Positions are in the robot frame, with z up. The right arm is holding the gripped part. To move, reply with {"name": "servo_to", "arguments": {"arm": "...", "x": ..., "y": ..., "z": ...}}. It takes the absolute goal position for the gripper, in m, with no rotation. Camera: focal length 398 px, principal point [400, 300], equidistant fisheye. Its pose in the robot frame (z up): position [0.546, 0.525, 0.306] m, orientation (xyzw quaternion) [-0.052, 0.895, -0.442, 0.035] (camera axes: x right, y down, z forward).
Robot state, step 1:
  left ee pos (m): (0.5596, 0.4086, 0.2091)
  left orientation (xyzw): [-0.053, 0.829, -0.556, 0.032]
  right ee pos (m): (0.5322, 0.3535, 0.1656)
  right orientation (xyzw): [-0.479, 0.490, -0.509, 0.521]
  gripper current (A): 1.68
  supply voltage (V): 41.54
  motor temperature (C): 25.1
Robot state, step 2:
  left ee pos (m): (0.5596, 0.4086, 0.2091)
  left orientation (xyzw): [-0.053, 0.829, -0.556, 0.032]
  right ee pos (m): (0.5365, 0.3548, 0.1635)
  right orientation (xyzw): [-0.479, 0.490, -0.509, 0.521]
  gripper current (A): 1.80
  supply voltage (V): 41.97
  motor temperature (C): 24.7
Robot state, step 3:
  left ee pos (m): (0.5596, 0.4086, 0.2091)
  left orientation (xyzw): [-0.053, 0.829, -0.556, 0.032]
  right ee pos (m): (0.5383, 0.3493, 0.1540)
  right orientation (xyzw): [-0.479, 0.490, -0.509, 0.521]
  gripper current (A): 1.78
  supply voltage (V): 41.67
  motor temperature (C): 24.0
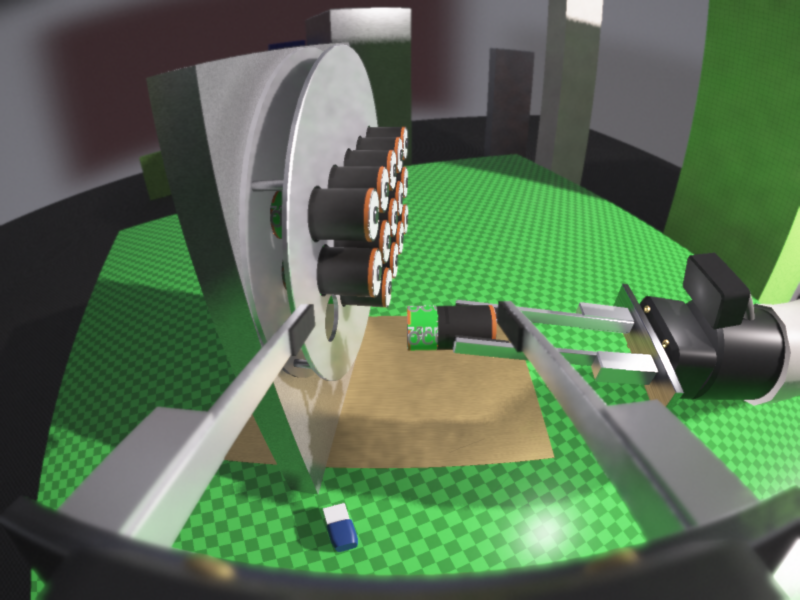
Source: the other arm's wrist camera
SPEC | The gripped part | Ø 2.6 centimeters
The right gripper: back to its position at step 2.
{"name": "servo_to", "arguments": {"arm": "right", "x": 0.5365, "y": 0.3548, "z": 0.1635}}

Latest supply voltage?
41.67 V
